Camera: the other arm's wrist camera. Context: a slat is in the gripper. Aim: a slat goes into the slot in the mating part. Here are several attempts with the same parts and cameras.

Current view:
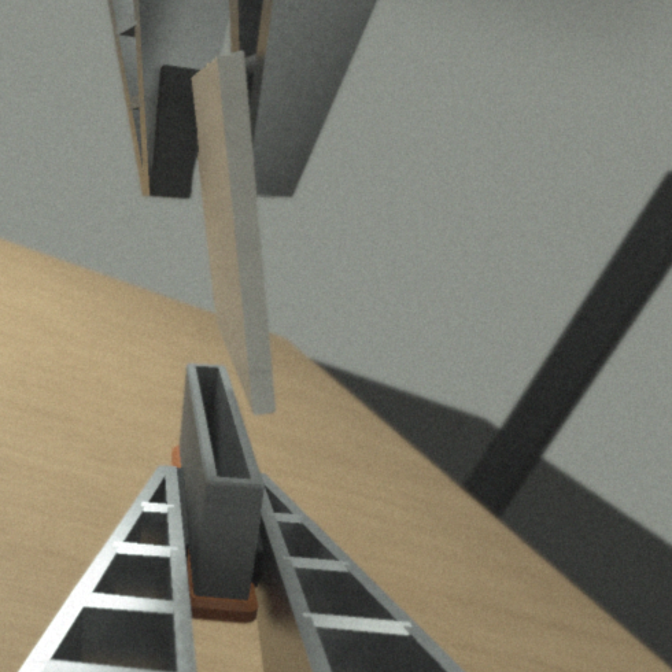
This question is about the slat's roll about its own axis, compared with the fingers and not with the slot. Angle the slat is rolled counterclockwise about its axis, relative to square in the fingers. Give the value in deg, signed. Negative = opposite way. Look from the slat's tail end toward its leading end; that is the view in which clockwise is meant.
-25
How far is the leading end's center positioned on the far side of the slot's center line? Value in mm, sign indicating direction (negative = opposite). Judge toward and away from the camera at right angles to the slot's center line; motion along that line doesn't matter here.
-1
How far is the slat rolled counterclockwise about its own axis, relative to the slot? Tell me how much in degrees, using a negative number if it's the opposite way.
1

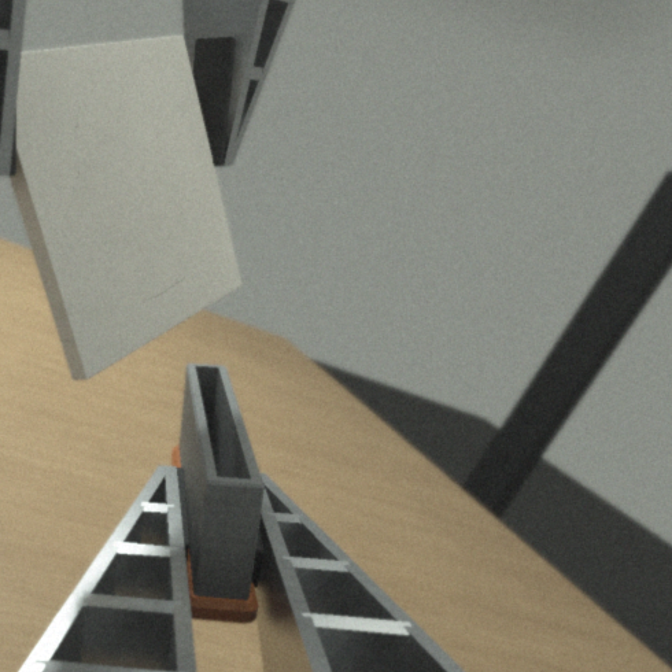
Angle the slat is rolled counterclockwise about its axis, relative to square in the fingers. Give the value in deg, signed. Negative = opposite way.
0
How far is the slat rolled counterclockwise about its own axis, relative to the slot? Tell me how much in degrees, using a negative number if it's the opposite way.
-36
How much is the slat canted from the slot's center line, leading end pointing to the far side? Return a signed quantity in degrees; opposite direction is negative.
-1

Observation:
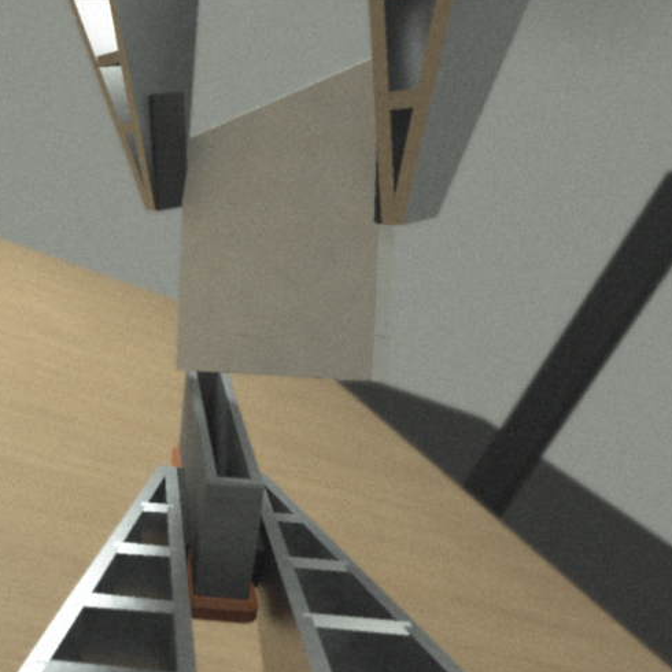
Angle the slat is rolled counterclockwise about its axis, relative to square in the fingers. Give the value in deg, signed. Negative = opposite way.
-5
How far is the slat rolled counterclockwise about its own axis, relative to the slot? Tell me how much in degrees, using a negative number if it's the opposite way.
32
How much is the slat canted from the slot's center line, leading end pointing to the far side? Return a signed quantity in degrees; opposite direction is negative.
-18

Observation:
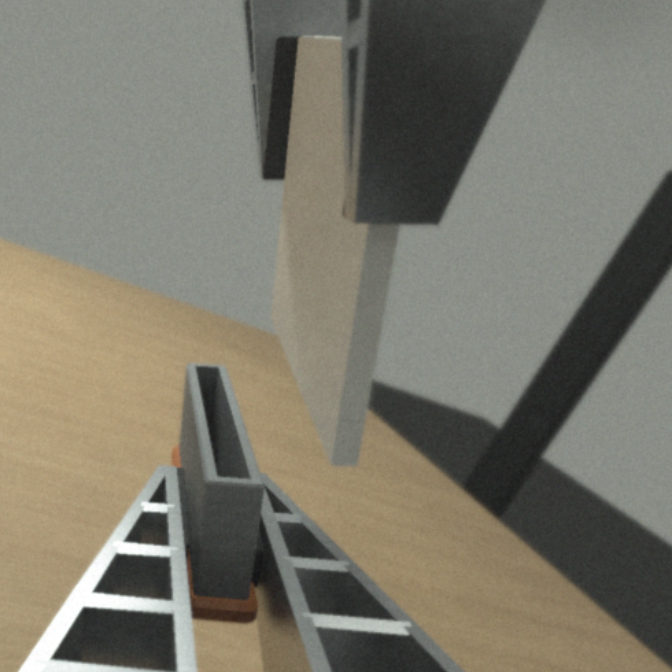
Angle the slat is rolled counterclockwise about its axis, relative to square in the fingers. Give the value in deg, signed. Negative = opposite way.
0
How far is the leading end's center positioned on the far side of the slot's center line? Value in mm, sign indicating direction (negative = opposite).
-12
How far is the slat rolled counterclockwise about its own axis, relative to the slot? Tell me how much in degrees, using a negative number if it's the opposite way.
0
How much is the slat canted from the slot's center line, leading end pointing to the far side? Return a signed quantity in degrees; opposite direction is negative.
7

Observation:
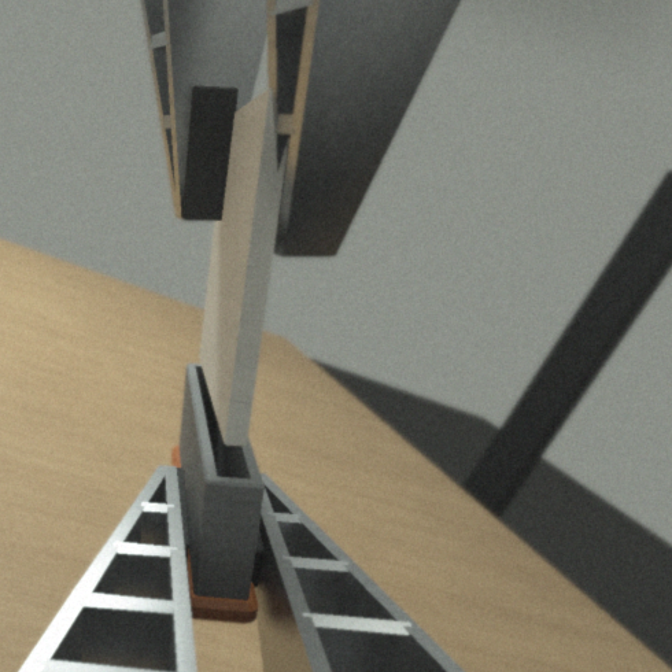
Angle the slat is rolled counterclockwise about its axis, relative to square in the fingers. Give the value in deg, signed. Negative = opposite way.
-19
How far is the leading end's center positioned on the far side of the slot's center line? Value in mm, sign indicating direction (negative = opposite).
-3
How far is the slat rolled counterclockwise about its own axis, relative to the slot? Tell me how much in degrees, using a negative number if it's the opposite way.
0
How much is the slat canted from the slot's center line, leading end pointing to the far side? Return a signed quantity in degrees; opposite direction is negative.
-4
